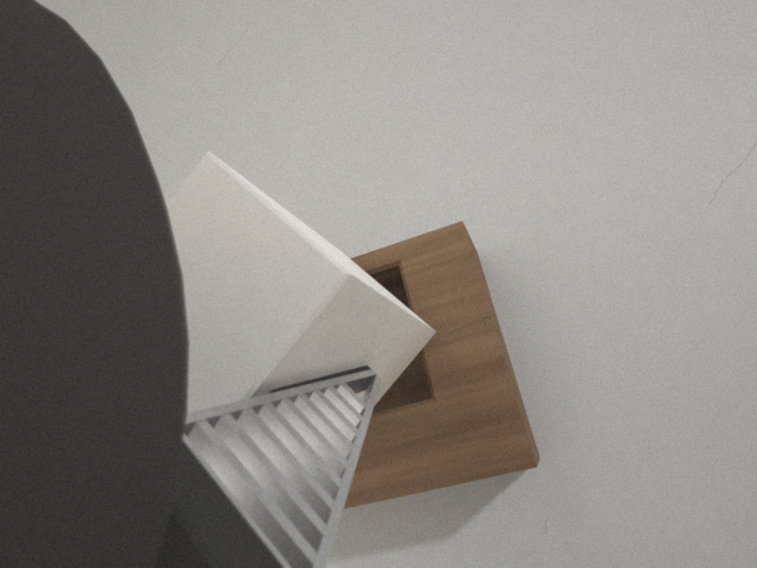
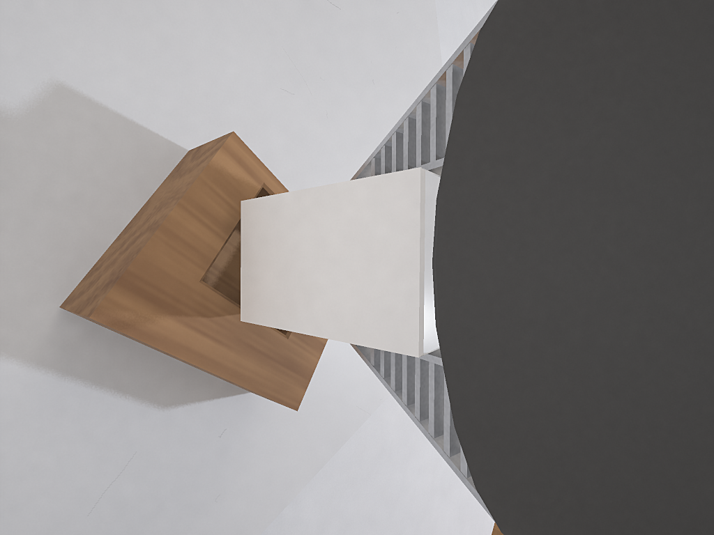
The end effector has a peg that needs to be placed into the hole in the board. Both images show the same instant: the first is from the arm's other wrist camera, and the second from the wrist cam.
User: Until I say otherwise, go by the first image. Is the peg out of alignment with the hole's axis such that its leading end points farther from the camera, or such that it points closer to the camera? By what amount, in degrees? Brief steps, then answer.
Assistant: Leading end at (342, 341)
50 mm back along its center line: (239, 306)
If it were straight, that would be at (239, 304)
The difference has a component of 1.2 px closer to the camera
At about 4.73 px/mm, that's 1.2 / 4.73 = 0.3 mm
Its tail end leans asin(0.3 / 50) = 0° that way
=> 0°
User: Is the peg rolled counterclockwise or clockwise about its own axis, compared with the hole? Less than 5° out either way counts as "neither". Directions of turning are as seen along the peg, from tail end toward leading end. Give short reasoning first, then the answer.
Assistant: Across its leading end, its midline runs from (301, 391) to (384, 291)
Matched to the hole, that would run from (285, 358) to (403, 323)
So it's rolled about 34° counterclockwise
=> Counterclockwise
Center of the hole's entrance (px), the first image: (349, 347)
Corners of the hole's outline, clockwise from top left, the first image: (278, 303), (397, 264), (431, 398), (301, 432)
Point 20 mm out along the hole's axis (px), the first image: (319, 337)
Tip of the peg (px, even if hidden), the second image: (286, 261)
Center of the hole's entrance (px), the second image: (276, 263)
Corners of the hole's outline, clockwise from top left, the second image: (264, 186), (328, 251), (287, 335), (203, 280)
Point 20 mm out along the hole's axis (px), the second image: (317, 264)
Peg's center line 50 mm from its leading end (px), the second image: (417, 262)
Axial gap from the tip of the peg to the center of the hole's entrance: 4.7 mm
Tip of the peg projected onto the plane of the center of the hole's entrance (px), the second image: (277, 261)
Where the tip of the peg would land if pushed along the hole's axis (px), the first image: (349, 343)
